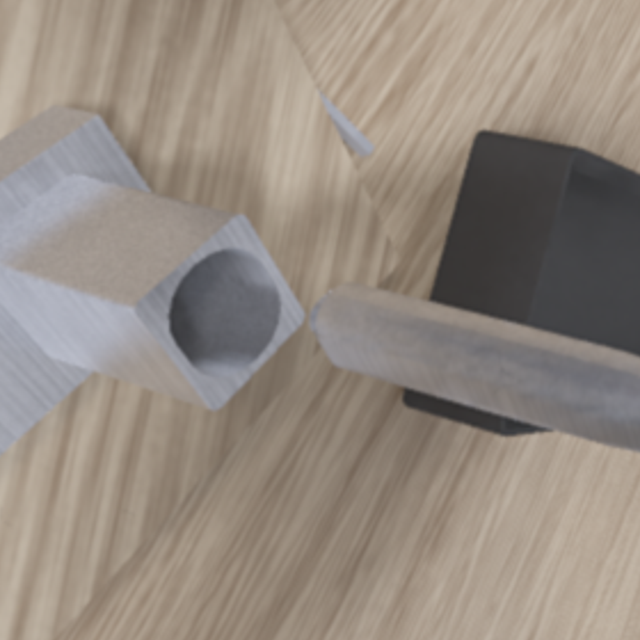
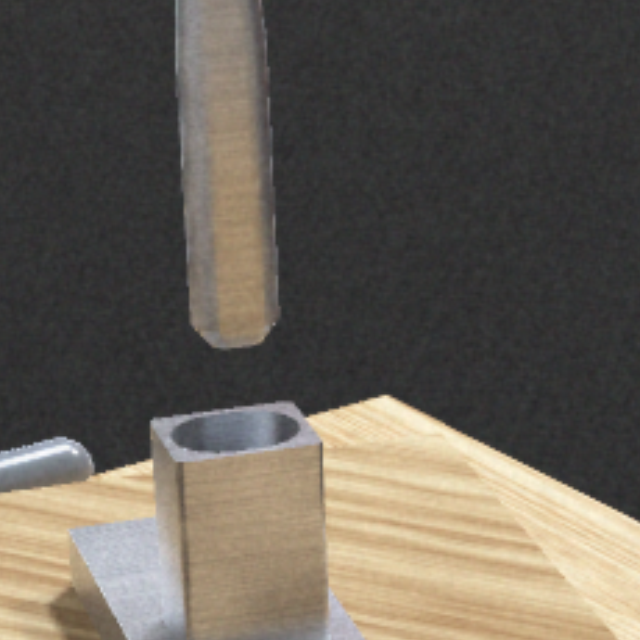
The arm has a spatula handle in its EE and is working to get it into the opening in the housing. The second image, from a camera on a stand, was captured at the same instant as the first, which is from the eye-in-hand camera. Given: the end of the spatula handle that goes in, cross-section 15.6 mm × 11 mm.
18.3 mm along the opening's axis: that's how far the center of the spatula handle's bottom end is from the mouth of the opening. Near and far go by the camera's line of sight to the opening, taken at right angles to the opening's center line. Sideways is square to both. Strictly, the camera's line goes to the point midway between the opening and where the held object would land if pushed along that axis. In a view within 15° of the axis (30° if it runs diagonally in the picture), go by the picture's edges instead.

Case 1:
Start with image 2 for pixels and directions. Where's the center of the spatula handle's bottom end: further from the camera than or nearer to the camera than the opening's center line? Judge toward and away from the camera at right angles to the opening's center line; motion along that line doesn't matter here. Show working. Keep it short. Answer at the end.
Image 2: leading end at (236, 341), opening at (235, 431)
Image 1: leading end at (329, 320), opening at (228, 313)
Let g be the gap along the axis, d the offset away from image 2's camera, and s the offset to the right in image 2
s ≈ 1.0 mm
In image 2 it looks 15.7 mm out along the axis: 0.93 g + 0.37 d = 15.7
In image 1 it looks 13.9 mm out along the axis: 0.7 g - 0.48 d - 0.53 s = 13.9
Solving: g = 18.3 mm, d = -3.4 mm
Answer: nearer
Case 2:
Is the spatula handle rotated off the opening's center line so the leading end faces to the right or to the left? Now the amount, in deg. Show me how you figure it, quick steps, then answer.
Leading end at (236, 341)
50 mm back along its center line: (221, 61)
If it were straight, that would be at (221, 61)
The difference has a component of 0.2 px to the right
At about 5.94 px/mm, that's 0.2 / 5.94 = 0.0 mm
Its rear end leans asin(0.0 / 50) = 0° that way
Answer: 0°
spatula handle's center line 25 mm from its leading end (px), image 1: (456, 355)
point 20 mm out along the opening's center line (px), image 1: (322, 340)
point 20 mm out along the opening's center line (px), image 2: (229, 325)
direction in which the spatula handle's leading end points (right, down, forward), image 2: [0.03, 0.90, 0.44]
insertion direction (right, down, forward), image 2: [0.03, 0.90, 0.44]
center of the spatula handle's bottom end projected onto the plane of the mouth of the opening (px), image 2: (241, 438)
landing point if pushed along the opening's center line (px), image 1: (244, 296)
